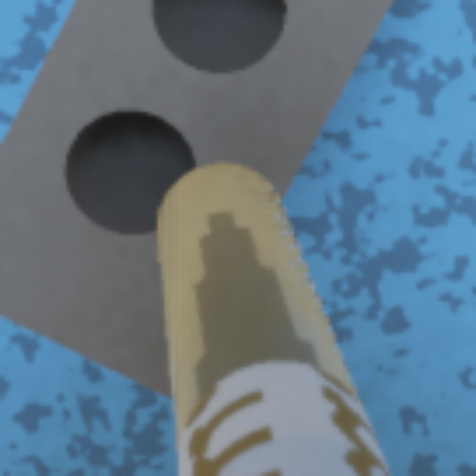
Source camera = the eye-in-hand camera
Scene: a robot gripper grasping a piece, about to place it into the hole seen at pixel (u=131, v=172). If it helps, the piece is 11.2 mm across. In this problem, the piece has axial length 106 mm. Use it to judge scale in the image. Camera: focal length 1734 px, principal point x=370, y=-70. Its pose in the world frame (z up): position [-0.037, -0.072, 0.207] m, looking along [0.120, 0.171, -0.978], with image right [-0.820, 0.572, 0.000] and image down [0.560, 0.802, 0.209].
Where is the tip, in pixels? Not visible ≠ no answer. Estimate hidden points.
x=221, y=223
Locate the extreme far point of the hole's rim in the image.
x=113, y=232
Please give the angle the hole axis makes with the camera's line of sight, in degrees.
21
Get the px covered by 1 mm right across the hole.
10.7
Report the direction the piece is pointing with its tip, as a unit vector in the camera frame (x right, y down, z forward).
[-0.15, -0.09, 0.99]
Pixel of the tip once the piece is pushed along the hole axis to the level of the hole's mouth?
x=231, y=178
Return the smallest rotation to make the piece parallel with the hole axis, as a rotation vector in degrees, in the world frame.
[-1, 11, 0]
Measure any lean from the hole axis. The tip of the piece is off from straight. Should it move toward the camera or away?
toward
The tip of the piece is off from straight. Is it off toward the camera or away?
away
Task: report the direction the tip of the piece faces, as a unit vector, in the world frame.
[0.19, 0.02, -0.98]
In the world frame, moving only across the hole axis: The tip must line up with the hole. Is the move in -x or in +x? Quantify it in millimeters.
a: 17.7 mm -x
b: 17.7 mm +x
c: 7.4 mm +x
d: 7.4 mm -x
c
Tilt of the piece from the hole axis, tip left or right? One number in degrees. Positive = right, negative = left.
-6
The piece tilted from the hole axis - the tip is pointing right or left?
Left
